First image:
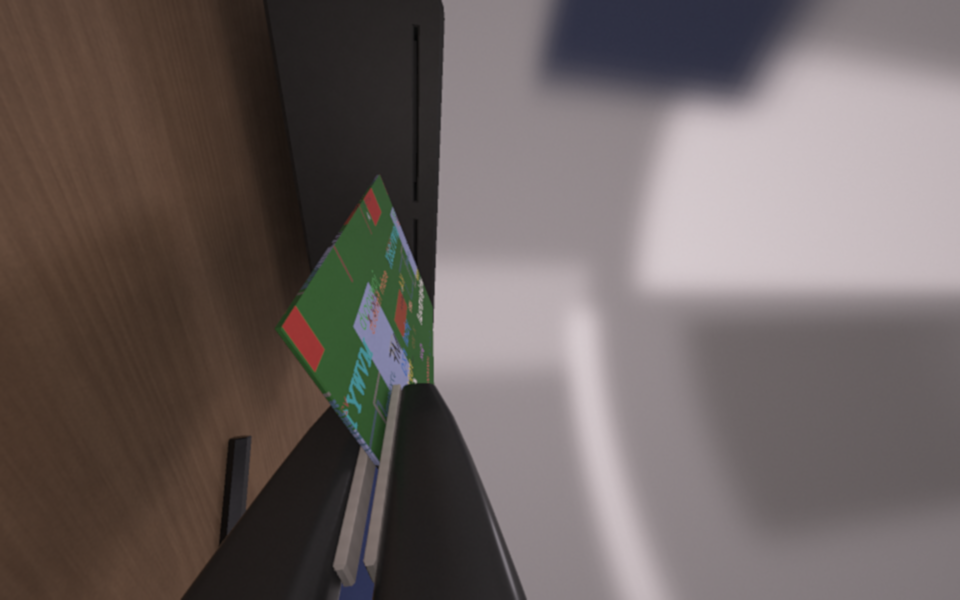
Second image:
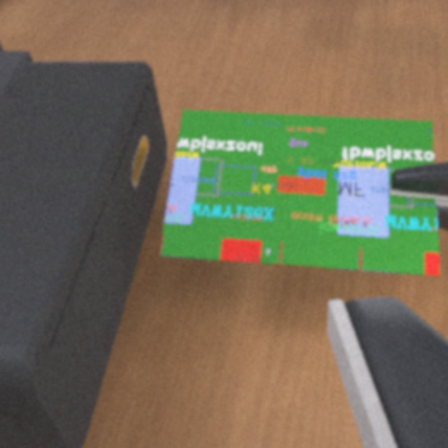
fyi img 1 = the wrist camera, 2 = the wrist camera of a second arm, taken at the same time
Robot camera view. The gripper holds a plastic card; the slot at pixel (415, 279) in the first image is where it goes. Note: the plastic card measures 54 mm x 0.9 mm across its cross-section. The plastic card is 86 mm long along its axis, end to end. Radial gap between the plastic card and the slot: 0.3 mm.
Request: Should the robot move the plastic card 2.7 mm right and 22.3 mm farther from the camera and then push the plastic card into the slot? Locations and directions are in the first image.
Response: Not yet. Swing the plastic card's rear end 2° right, pivoting on its tip. Twist it 20° clockwise, as seen from its rear end. Then make that move, and slide it straight in.
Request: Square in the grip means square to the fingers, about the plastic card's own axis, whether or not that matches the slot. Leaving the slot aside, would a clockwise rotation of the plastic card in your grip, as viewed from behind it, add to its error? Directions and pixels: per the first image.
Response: No
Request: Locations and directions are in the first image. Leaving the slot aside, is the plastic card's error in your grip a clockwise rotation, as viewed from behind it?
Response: No
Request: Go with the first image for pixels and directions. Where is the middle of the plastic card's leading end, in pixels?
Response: [408, 248]
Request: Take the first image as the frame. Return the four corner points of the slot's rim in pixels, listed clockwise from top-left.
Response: [413, 222], [417, 222], [416, 327], [413, 327]
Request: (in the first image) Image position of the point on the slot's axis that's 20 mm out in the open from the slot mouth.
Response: [415, 302]
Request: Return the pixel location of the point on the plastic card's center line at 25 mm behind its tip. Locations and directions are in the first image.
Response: [403, 280]
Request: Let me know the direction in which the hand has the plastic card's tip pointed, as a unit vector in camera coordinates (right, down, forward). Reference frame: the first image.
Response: [-0.13, -0.51, 0.85]
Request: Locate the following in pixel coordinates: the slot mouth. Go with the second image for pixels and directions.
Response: [132, 129]
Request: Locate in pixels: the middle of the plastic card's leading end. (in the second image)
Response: [171, 178]
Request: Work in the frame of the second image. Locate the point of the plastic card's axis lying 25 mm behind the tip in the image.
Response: [246, 183]
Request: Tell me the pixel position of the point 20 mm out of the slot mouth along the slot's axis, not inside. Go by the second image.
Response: [186, 130]
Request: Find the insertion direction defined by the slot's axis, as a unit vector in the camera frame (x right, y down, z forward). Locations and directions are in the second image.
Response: [-0.99, -0.02, 0.13]
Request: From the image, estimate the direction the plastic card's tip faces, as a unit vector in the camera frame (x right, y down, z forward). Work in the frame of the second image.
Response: [-0.99, -0.06, 0.10]
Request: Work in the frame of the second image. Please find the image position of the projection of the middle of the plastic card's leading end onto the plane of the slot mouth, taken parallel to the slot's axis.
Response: [118, 177]
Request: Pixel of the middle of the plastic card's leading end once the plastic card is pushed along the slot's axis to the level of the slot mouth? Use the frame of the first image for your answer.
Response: [408, 231]
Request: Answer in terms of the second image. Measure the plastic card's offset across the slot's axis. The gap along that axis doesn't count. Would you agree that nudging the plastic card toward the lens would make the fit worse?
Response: Yes
